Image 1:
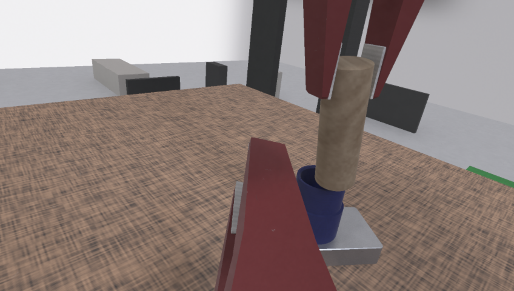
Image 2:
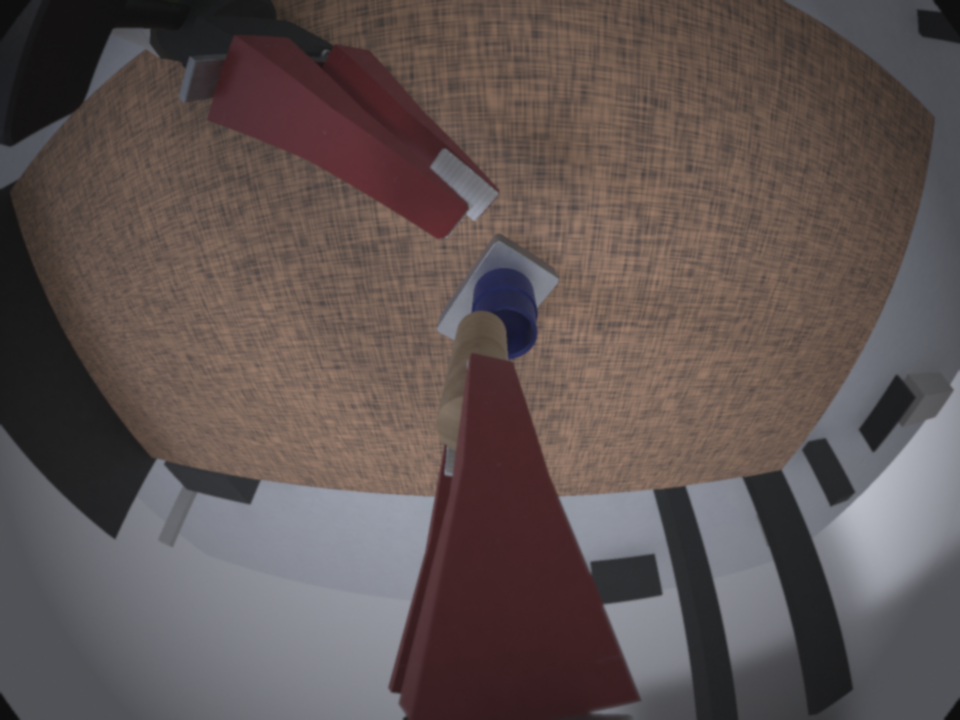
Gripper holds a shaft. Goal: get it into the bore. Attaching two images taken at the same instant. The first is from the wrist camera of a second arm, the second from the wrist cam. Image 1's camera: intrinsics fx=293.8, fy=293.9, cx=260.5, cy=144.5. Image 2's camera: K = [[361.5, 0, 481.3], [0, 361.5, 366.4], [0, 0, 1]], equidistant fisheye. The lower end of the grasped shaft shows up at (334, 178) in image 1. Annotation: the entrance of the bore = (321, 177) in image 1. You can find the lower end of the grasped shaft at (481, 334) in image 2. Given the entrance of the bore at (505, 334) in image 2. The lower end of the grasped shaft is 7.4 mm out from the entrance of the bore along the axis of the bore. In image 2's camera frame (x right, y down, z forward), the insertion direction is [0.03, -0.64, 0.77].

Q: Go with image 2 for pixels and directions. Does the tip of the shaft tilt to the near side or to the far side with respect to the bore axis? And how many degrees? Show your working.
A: If it were straight, the shaft would be seen about 35° from end-on
It's seen about 24° from end-on
Its rear end leans 35 - 24 = 11° to the near side, so its tip points to the far side
Final answer: 11° to the far side
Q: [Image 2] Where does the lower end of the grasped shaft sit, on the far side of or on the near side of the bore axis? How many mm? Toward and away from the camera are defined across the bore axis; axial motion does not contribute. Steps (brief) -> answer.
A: Image 2: tip at (481, 334), bore at (505, 334)
Image 1: tip at (334, 178), bore at (321, 177)
Let g be the gap along the axis, d the offset away from image 2's camera, and s the offset to the right in image 2
s ≈ -12.6 mm
In image 2 it looks -0.5 mm out along the axis: 0.57 g + 0.82 d + 0.05 s = -0.5
In image 1 it looks 1.2 mm out along the axis: 0.88 g + 0.41 d + 0.25 s = 1.2
Solving: g = 7.2 mm, d = -4.8 mm
Final answer: 4.8 mm to the near side
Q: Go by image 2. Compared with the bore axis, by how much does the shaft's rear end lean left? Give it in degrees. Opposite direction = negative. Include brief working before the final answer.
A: Tip at (481, 334)
20 mm back along its center line: (479, 351)
If it were straight, that would be at (479, 358)
The difference has a component of 0.1 px right
At about 2.15 px/mm, that's 0.1 / 2.15 = 0.0 mm
Its rear end leans asin(0.0 / 20) = 0° that way
Final answer: 0
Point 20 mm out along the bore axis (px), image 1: (327, 151)
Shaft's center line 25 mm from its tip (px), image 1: (338, 145)
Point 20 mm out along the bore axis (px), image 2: (506, 357)
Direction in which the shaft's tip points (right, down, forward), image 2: [0.03, -0.48, 0.87]
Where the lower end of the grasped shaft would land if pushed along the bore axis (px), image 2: (481, 326)
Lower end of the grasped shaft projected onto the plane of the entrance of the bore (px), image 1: (332, 187)
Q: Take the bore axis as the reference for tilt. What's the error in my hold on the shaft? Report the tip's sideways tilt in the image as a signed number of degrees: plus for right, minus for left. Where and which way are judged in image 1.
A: 6°
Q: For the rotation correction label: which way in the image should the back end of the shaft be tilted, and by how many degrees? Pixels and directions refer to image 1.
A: Right, 6°
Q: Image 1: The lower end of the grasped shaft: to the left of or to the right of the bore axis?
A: Right
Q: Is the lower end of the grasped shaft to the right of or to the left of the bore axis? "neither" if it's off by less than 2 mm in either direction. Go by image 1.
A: Right
